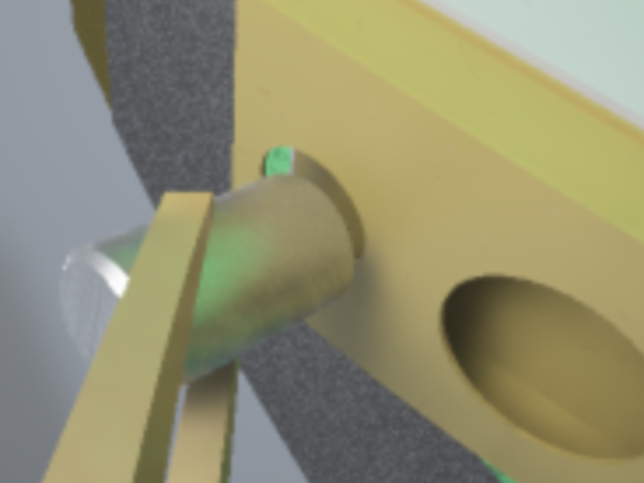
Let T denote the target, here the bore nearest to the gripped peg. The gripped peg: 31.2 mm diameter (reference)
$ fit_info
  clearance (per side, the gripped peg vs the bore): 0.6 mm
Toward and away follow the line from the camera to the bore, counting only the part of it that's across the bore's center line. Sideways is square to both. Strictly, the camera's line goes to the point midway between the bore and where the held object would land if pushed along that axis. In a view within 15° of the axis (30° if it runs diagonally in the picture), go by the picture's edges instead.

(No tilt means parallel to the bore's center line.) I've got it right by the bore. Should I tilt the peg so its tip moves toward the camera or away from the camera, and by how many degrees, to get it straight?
Tip toward the camera, 14°

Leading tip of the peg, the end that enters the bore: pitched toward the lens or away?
Away

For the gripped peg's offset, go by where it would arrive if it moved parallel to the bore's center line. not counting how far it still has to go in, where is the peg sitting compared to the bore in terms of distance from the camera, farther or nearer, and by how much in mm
nearer, 2.6 mm

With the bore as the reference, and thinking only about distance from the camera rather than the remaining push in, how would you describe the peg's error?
Closer to the camera than the target

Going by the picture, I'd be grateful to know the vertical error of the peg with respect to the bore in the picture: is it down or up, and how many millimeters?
Down, 4.5 mm

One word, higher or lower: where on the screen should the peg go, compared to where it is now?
higher

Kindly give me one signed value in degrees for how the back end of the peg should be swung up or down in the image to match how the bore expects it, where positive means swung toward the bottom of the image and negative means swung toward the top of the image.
+9°
